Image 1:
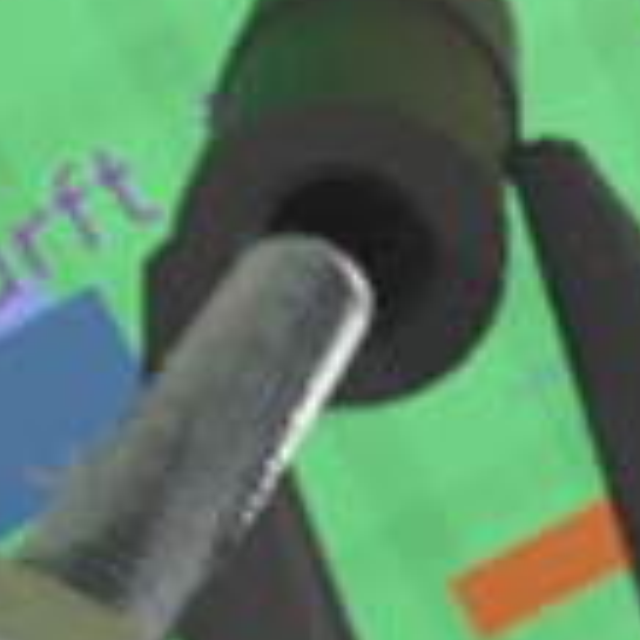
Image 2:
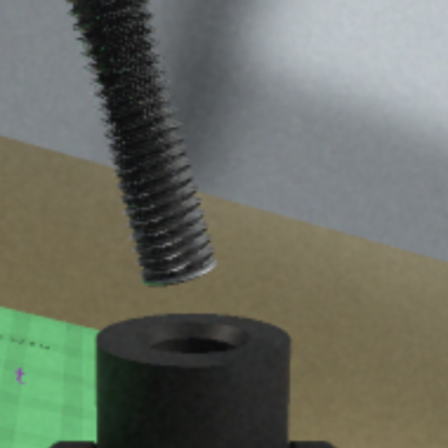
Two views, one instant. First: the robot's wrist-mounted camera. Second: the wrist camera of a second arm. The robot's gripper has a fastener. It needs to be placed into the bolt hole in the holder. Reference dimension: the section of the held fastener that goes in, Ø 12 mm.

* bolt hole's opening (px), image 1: (336, 258)
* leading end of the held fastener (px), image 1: (303, 296)
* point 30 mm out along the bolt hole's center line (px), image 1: (307, 395)
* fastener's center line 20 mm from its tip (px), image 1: (221, 413)
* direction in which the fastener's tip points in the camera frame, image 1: [0.42, -0.42, 0.80]
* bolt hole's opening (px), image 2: (192, 336)
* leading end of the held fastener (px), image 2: (180, 274)
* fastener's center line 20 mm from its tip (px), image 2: (145, 143)
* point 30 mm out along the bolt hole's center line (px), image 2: (193, 135)
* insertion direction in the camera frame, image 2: [0.00, 0.98, 0.18]
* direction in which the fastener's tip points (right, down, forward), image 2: [0.24, 0.95, 0.21]
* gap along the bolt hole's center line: 9.5 mm
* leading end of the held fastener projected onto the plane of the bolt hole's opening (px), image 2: (179, 335)
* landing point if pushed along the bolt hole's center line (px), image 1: (312, 258)
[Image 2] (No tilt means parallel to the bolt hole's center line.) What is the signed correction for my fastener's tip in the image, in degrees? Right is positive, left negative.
-14°
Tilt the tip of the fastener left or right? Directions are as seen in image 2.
Left
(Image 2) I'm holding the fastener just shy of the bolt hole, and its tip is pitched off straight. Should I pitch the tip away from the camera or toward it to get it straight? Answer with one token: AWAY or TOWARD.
TOWARD
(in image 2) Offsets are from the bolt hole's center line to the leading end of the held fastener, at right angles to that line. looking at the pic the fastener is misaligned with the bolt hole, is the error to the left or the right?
to the left
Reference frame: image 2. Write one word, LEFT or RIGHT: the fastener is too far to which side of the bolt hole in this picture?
LEFT
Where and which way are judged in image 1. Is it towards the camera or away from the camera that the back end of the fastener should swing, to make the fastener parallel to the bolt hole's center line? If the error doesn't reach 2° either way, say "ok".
towards
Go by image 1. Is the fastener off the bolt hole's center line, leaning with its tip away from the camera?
no
